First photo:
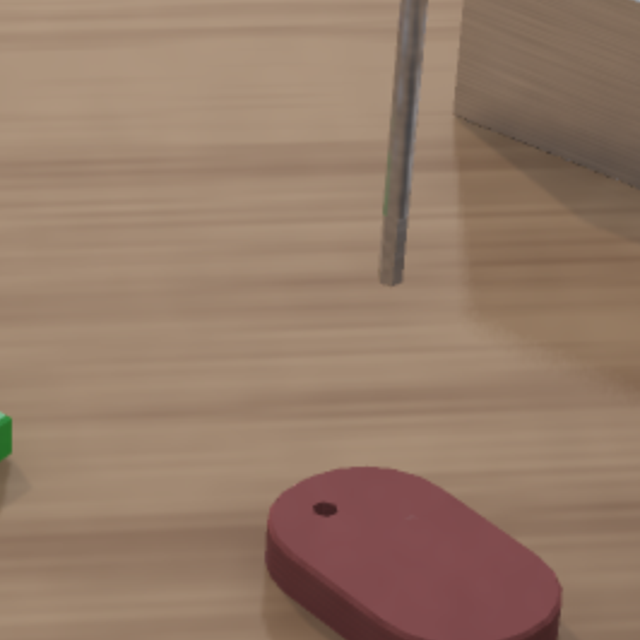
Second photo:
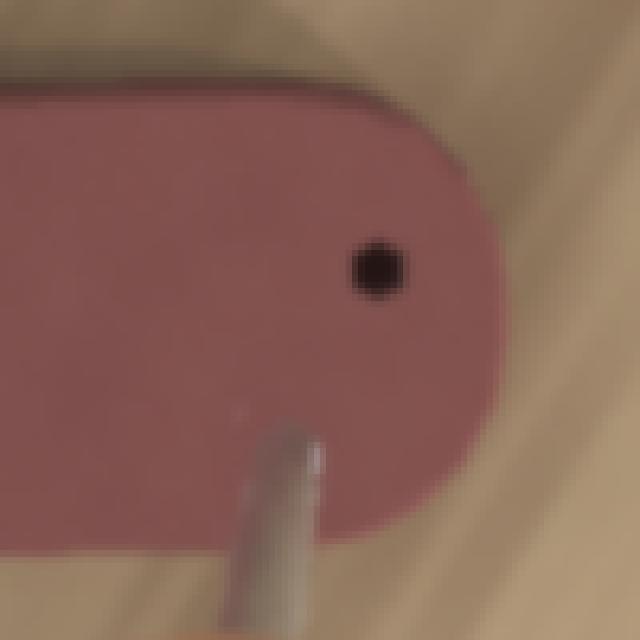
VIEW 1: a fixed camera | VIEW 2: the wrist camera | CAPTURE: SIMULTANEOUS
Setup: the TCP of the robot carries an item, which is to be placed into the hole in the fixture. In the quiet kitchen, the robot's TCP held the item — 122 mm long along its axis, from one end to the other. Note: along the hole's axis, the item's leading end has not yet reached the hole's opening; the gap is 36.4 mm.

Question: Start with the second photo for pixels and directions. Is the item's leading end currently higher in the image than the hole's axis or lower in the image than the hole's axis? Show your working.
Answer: Tip at (286, 451), hole at (378, 270)
Gap along the axis ≈ 36.4 mm
Pushed straight in, it lands at (273, 317)
Its miss has a component of 46.6 px toward the bottom of the picture
Scale that way ≈ 17.71 px/mm
Offset = 46.6 / 17.71 = 2.6 mm
Final answer: lower
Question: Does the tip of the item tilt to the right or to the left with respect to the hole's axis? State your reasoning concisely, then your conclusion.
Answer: Tip at (286, 451)
30 mm back along its center line: (266, 579)
If it were straight, that would be at (301, 607)
The difference has a component of 34.7 px to the left
At about 24.82 px/mm, that's 34.7 / 24.82 = 1.4 mm
Its tail end leans asin(1.4 / 30) = 3° that way, so its tip points to the right
Final answer: right
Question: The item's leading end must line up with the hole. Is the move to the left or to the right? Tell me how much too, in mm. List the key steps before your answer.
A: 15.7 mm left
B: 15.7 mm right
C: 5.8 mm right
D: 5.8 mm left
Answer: Tip at (286, 451), hole at (378, 270)
Gap along the axis ≈ 36.4 mm
Pushed straight in, it lands at (273, 317)
Its miss has a component of 103.8 px to the left
Scale that way ≈ 17.75 px/mm
Offset = 103.8 / 17.75 = 5.8 mm
Final answer: C
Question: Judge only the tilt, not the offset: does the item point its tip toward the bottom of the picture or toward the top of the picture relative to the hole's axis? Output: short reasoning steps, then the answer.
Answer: Tip at (286, 451)
30 mm back along its center line: (266, 579)
If it were straight, that would be at (301, 607)
The difference has a component of 27.7 px toward the top of the picture
At about 24.15 px/mm, that's 27.7 / 24.15 = 1.1 mm
Its tail end leans asin(1.1 / 30) = 2° that way, so its tip points toward the bottom of the picture
Final answer: down
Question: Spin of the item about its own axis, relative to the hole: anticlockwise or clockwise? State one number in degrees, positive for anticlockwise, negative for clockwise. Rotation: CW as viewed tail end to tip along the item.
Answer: -1
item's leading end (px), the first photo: (389, 280)
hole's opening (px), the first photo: (325, 509)
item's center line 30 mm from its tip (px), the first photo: (408, 68)
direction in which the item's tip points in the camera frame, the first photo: [-0.04, 0.76, 0.65]
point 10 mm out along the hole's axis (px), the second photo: (386, 301)
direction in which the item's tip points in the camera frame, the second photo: [0.06, -0.29, 0.96]
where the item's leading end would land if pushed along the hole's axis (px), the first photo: (369, 524)
